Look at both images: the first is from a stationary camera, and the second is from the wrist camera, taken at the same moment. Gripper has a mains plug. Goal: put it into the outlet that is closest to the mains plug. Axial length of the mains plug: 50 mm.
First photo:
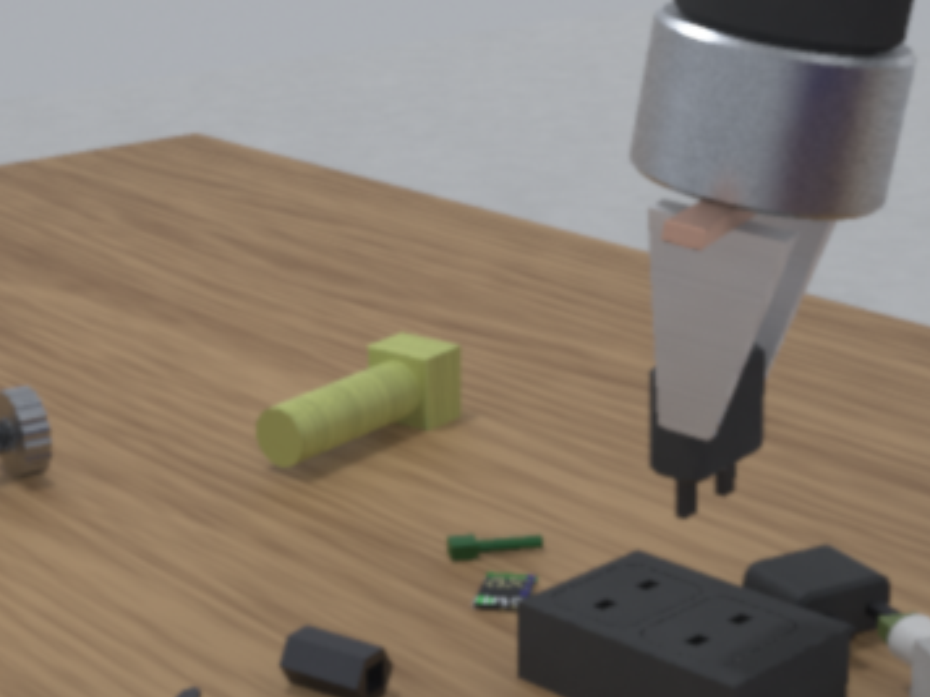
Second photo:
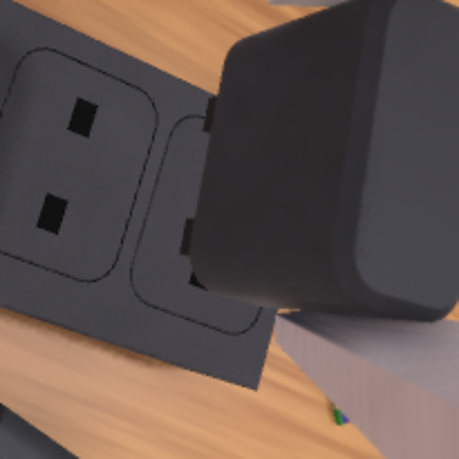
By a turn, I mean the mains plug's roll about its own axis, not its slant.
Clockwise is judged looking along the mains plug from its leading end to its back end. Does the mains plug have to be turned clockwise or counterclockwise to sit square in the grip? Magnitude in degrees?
clockwise, 16.5 deg

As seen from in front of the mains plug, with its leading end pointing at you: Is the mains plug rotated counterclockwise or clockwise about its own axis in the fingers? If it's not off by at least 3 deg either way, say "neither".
counterclockwise
